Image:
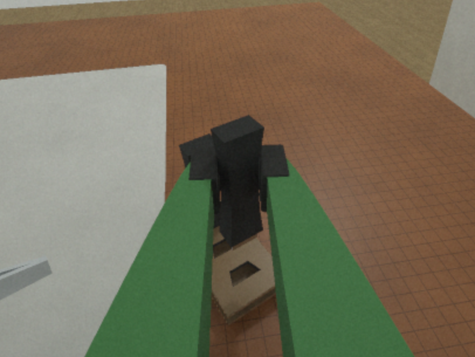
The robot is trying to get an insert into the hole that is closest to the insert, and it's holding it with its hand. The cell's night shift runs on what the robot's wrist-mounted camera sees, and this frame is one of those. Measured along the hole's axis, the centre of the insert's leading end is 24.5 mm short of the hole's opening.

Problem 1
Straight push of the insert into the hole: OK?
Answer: Yes. It's lined up and straight, so push it straight in.
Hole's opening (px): (242, 271)
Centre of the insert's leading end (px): (241, 239)
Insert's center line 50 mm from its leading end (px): (238, 157)
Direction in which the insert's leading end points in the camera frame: [0.03, 0.85, 0.53]
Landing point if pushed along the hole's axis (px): (243, 271)
